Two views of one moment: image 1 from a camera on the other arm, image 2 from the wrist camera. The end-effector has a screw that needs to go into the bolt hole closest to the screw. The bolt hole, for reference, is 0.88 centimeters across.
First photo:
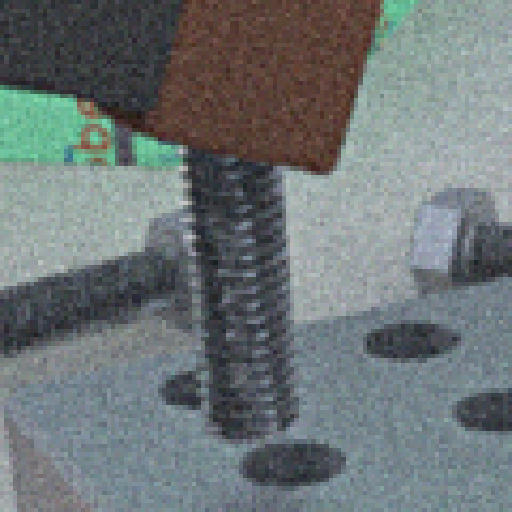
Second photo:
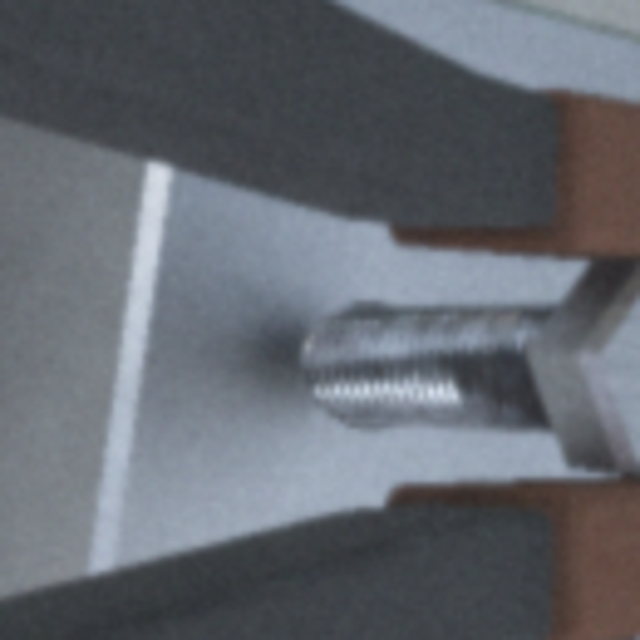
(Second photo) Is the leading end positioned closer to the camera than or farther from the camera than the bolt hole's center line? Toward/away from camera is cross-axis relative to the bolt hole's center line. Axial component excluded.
closer
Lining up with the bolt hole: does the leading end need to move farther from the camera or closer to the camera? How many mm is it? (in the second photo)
farther, 3 mm
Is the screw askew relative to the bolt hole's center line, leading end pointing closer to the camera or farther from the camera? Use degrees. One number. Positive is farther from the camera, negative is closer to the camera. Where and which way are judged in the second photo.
0
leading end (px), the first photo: [251, 425]
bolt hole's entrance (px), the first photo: [291, 463]
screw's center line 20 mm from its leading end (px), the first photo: [233, 179]
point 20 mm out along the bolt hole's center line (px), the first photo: [276, 225]
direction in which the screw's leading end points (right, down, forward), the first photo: [0.05, 0.85, 0.53]
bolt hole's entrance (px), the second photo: [371, 365]
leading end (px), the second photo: [355, 365]
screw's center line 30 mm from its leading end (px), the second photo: [614, 369]
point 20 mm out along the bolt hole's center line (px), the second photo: [533, 368]
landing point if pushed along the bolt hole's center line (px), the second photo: [322, 364]
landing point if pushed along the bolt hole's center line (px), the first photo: [254, 475]
